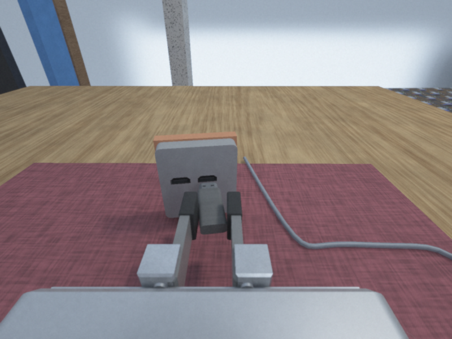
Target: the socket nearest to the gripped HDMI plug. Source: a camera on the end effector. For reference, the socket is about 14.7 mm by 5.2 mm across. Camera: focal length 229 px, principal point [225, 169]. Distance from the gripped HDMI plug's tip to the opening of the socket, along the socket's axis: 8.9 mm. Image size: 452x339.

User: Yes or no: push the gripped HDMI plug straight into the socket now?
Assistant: Yes. It's lined up and straight, so push it straight in.
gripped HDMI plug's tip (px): [207, 185]
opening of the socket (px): [207, 178]
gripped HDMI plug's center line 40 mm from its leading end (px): [212, 221]
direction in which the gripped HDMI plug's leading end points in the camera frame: [-0.15, -0.51, 0.85]
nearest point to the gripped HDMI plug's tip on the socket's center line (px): [208, 184]
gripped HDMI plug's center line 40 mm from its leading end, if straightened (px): [212, 222]
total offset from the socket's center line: 0.2 mm
